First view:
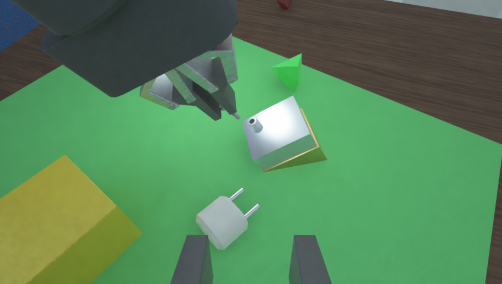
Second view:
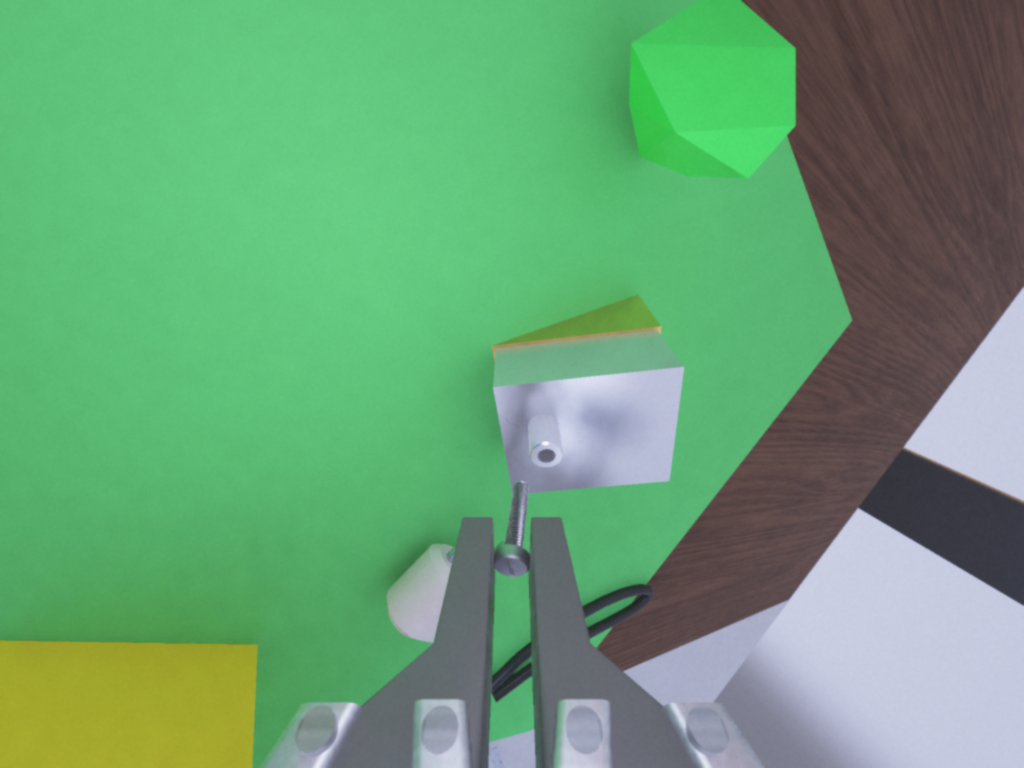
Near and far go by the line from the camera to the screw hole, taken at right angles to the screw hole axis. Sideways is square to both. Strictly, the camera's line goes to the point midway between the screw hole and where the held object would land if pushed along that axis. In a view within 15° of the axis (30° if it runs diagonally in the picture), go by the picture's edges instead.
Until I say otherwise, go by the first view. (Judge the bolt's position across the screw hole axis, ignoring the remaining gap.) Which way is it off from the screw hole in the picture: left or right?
Left

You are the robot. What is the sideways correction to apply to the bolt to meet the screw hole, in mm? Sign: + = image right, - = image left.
+6 mm

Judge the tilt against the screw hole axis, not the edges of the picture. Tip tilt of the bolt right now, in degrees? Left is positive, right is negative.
-7°

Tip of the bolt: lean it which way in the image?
Left

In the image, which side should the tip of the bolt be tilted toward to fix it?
Left
